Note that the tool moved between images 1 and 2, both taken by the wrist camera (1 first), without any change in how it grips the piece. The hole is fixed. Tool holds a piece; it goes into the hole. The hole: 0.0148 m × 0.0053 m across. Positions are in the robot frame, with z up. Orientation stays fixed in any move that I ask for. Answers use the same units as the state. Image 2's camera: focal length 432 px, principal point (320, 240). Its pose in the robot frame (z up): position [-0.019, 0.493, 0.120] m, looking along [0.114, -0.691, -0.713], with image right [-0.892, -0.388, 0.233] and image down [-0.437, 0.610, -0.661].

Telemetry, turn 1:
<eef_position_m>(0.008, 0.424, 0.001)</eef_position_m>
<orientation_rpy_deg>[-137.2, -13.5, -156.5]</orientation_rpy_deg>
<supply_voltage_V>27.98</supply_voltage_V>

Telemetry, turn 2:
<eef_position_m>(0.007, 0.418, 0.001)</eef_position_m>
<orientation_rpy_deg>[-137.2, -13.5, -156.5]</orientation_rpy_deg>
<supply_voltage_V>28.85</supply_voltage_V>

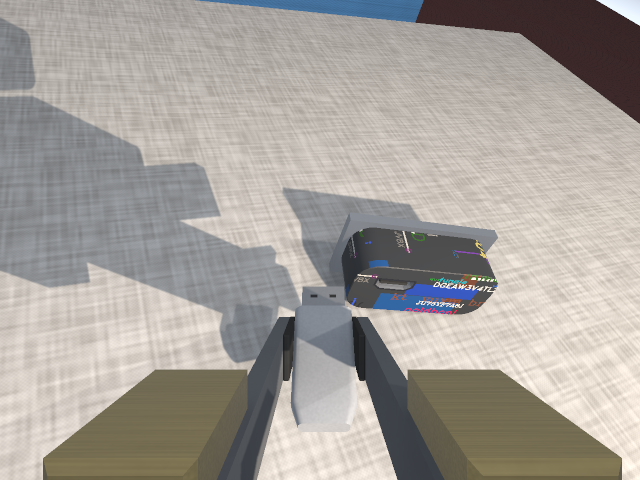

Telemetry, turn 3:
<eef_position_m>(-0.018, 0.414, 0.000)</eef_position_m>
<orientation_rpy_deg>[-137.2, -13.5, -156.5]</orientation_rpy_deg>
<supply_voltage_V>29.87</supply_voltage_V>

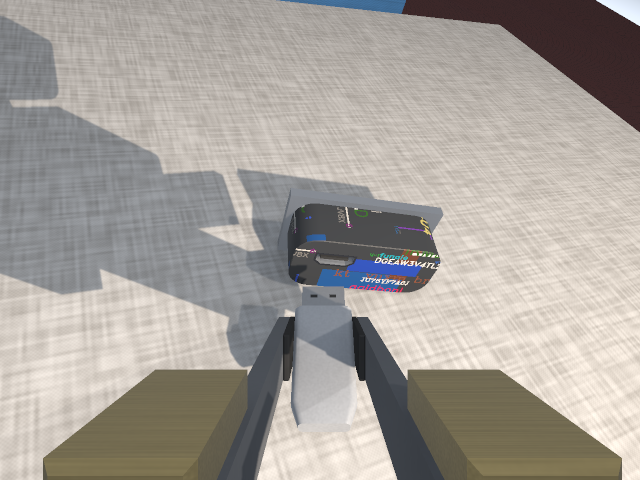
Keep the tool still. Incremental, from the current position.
(0.000, 0.000, 0.000)
